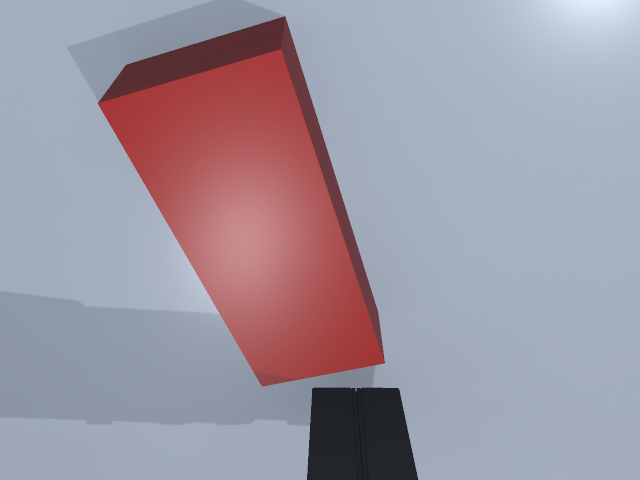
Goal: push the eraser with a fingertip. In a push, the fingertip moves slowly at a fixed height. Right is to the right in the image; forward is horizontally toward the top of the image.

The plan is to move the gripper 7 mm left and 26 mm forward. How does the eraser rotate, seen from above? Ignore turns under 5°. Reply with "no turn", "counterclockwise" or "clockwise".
no turn
